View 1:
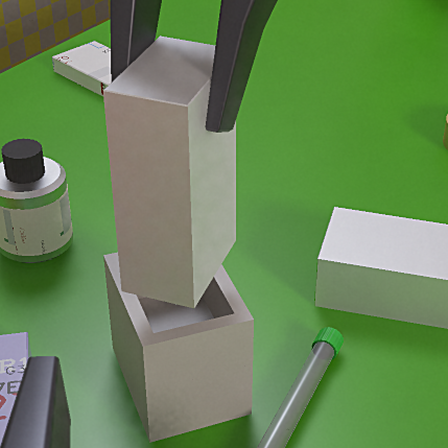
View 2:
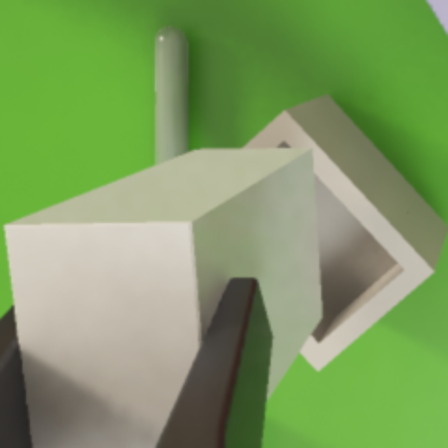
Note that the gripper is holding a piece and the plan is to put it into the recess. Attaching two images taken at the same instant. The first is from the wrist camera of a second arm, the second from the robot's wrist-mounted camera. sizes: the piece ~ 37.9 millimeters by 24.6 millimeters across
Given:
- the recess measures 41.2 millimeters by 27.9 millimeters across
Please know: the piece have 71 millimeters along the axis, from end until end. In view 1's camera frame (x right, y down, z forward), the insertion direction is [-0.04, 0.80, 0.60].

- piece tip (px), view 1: [180, 265]
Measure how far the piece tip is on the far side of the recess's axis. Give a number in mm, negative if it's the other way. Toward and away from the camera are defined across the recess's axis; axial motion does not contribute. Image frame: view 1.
-7.6
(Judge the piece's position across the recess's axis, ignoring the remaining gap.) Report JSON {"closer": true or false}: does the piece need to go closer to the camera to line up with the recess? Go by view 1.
{"closer": false}
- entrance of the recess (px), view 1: [175, 286]
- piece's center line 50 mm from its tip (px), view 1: [175, 132]
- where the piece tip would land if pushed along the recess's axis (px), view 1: [182, 299]
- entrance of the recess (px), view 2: [301, 244]
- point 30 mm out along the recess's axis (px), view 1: [172, 214]
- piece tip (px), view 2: [261, 234]
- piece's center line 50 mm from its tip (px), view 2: [171, 309]
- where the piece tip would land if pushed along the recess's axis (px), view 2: [279, 219]
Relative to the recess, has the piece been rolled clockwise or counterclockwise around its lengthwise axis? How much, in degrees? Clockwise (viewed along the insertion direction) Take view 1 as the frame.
clockwise, 40°
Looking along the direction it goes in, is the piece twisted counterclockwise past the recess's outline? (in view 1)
No.
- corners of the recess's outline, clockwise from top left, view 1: [120, 260], [195, 244], [234, 313], [153, 333]
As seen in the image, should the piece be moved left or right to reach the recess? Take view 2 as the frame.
Right
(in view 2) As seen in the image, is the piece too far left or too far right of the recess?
Too far left
